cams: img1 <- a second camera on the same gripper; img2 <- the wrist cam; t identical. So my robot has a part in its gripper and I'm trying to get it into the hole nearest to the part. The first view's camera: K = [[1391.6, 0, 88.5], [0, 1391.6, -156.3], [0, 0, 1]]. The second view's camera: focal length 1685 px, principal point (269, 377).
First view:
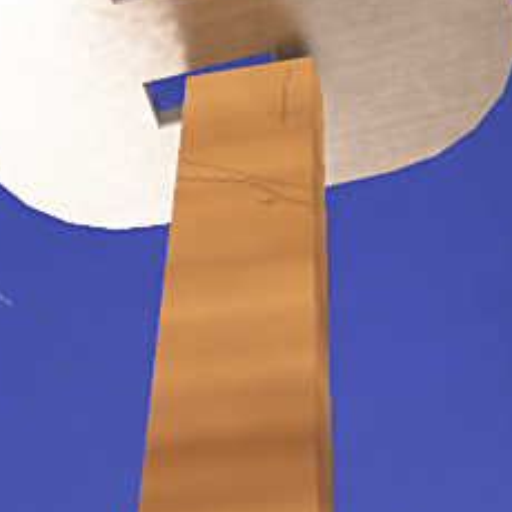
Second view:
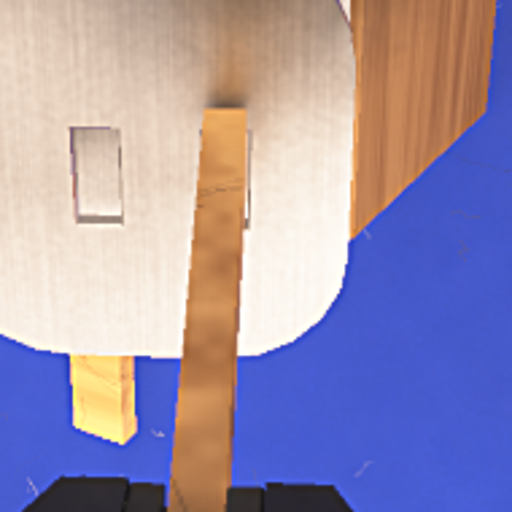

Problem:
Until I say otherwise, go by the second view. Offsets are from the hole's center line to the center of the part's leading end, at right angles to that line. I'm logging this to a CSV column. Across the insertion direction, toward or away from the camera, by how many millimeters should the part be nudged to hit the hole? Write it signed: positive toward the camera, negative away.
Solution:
-2.9
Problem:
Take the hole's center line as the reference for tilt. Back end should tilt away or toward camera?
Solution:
toward
